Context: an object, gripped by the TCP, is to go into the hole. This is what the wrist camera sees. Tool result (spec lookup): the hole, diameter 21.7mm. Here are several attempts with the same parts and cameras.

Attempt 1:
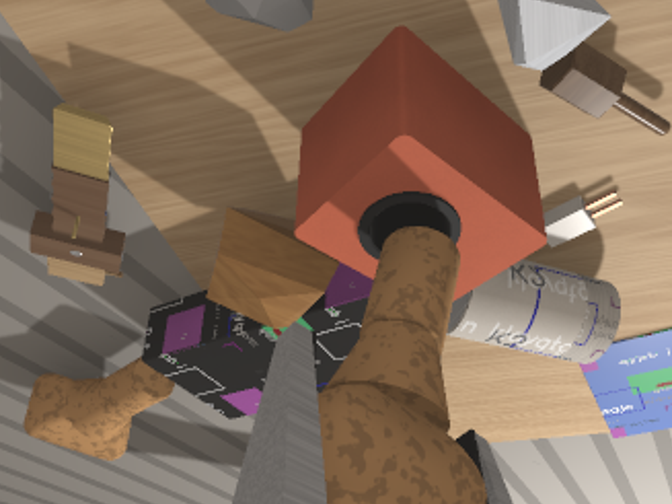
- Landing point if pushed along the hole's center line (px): [421, 238]
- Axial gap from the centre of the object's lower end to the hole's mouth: 5.0 mm

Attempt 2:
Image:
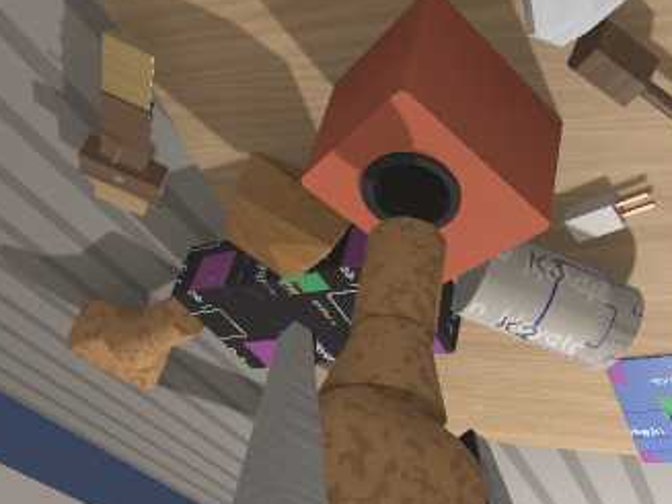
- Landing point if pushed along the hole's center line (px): [416, 204]
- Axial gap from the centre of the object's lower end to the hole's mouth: 13.8 mm
